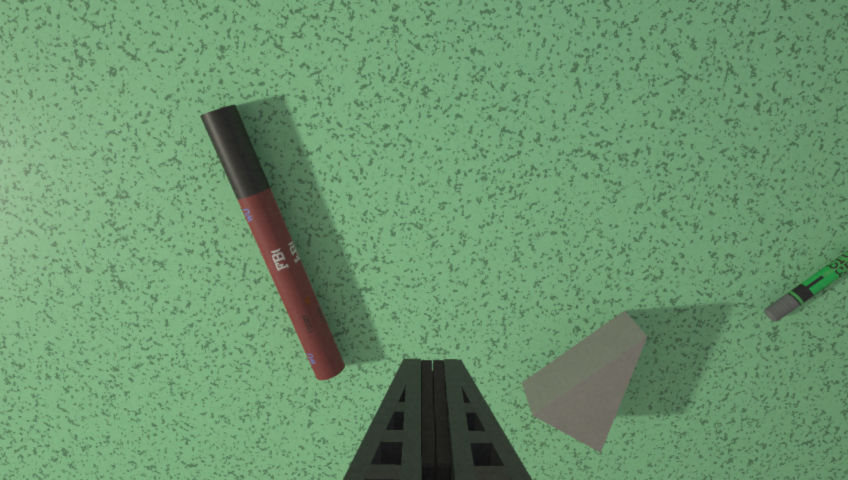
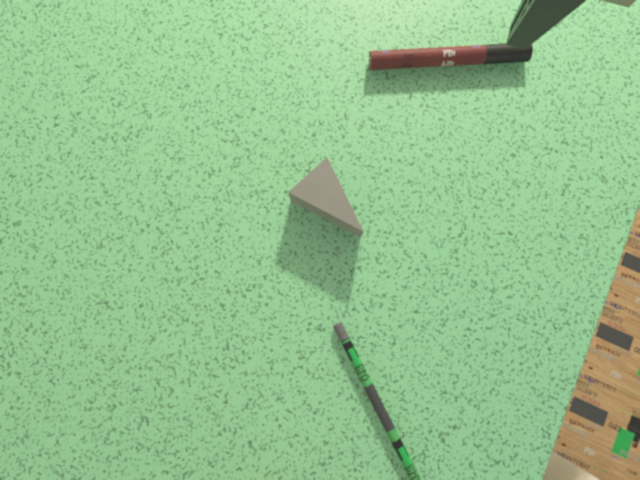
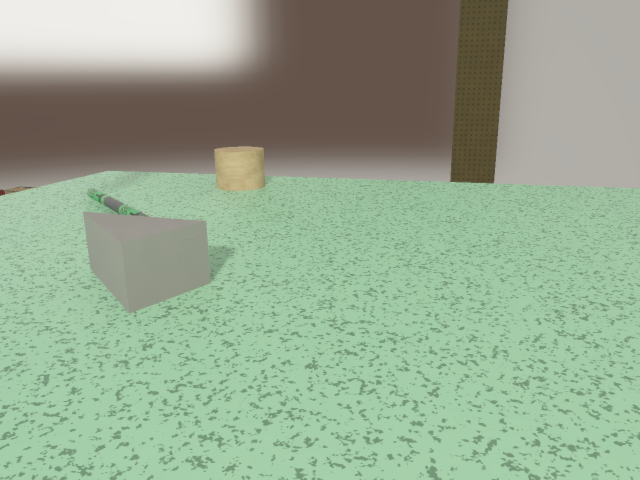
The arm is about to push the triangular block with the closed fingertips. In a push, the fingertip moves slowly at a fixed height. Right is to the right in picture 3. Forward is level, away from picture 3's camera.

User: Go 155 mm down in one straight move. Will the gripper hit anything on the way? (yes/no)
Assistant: yes
